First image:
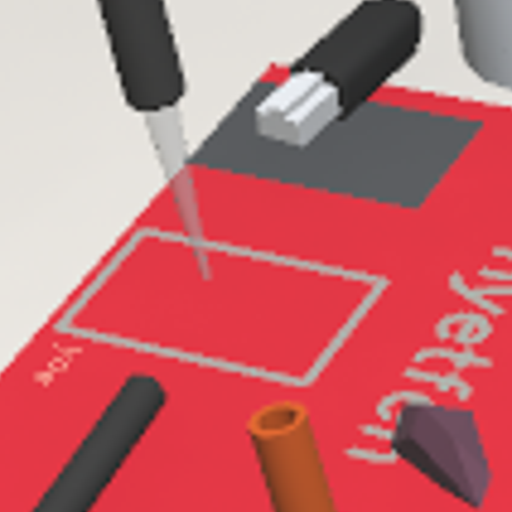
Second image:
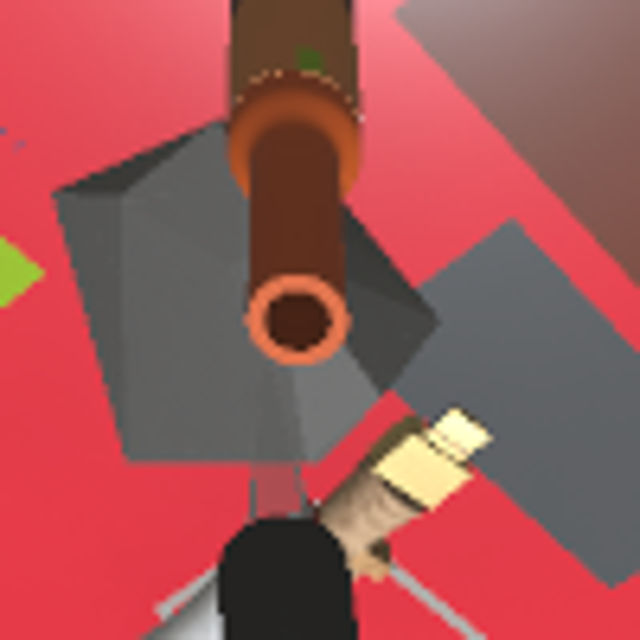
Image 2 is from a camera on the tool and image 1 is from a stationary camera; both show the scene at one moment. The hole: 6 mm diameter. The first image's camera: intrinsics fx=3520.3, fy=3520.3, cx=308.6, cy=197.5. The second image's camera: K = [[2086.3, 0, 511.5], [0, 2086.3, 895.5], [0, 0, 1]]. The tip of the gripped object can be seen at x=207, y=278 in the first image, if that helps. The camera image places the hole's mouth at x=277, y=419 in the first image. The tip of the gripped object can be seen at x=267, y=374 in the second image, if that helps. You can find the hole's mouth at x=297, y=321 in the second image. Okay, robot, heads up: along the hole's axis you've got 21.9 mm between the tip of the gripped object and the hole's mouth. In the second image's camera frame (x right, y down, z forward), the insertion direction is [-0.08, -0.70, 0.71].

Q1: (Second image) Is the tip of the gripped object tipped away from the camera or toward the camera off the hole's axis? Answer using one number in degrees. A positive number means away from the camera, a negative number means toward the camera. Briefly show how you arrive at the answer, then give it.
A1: If it were straight, the gripped object would be seen about 30° from end-on
It's seen about 26° from end-on
Its back end leans 30 - 26 = 4° toward the camera, so its tip points away from the camera
Answer: 4

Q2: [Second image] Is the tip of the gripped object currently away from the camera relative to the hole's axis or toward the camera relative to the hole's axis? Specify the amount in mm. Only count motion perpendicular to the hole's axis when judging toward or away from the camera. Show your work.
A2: The second image: tip at x=267, y=374, hole at x=297, y=321
The first image: tip at x=207, y=278, hole at x=277, y=419
Let g be the gap along the axis, d the offset away from the second image's camera, and s the offset to the right in the second image
s ≈ -2.5 mm
In the second image it looks 4.1 mm out along the axis: 0.48 g + 0.87 d + 0.01 s = 4.1
In the first image it looks 22.4 mm out along the axis: 0.86 g - 0.5 d + 0.09 s = 22.4
Solving: g = 22.0 mm, d = -7.4 mm
Answer: toward, 7.4 mm

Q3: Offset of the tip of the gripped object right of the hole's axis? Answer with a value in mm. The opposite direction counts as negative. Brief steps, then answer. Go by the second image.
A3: Tip at x=267, y=374, hole at x=297, y=321
Gap along the axis ≈ 21.9 mm
Pushed straight in, it lands at x=268, y=241
Its miss has a component of 29.1 px left
Scale that way ≈ 11.53 px/mm
Offset = 29.1 / 11.53 = 2.5 mm
Answer: -2.5

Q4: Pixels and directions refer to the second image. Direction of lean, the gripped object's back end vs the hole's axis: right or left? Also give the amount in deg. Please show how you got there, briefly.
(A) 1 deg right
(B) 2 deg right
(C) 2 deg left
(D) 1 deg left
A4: Tip at x=267, y=374
30 mm back along its center line: x=284, y=576
If it were straight, that would be at x=266, y=603
The difference has a component of 18.1 px right
At about 14.81 px/mm, that's 18.1 / 14.81 = 1.2 mm
Its back end leans asin(1.2 / 30) = 2° that way, so its tip points left
Answer: B
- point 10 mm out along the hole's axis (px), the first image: x=259, y=362
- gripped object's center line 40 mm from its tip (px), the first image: x=137, y=27
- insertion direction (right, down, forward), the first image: [0.25, 0.85, 0.46]
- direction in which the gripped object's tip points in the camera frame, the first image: [0.23, 0.89, 0.39]
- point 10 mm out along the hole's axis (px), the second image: x=298, y=380
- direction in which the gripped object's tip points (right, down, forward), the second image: [-0.13, -0.64, 0.75]
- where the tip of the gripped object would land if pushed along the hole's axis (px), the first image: x=245, y=403

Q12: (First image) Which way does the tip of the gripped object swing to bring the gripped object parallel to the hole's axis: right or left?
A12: right
